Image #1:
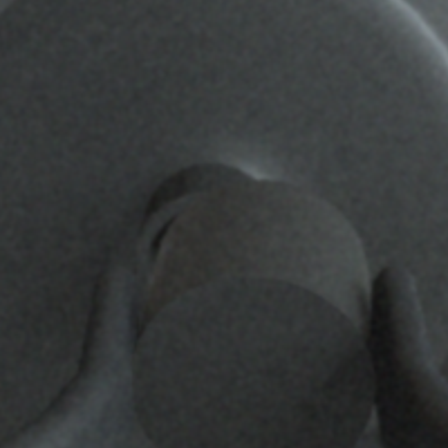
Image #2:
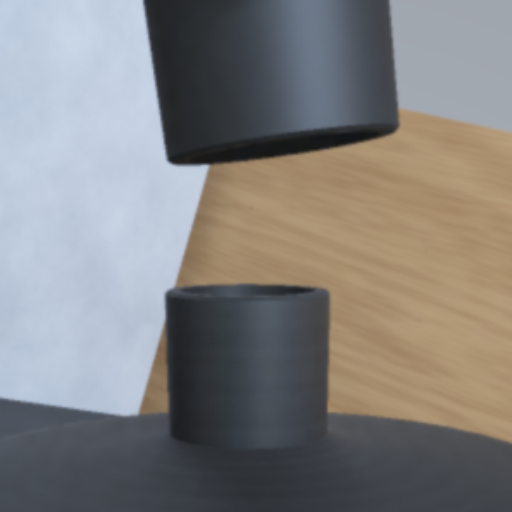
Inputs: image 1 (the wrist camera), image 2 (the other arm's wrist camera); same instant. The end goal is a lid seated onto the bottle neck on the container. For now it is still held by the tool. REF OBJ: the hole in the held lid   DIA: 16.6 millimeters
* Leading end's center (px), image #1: (262, 277)
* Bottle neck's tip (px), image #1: (208, 267)
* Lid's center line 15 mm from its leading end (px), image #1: (255, 353)
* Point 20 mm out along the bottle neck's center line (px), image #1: (203, 333)
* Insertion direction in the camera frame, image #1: [-0.03, -0.36, 0.93]
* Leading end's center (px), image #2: (282, 148)
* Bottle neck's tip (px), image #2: (247, 290)
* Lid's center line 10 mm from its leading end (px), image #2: (267, 17)
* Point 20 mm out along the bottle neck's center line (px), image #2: (246, 50)
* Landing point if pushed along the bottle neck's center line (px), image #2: (281, 294)
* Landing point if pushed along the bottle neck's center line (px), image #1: (260, 241)

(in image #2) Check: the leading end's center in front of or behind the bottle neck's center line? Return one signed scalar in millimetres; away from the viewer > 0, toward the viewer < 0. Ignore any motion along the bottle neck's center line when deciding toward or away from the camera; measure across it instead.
-5.1

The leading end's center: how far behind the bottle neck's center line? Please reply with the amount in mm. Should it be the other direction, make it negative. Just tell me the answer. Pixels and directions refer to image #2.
-5.1

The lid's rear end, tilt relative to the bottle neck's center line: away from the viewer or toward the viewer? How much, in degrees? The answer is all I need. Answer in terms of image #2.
2 degrees away

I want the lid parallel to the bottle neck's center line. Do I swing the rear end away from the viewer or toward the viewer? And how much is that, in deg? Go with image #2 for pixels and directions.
2 degrees toward

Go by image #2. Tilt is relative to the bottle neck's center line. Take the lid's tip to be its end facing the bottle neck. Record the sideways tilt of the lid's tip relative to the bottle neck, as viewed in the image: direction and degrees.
Right, 8°

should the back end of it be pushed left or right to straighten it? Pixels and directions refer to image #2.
right
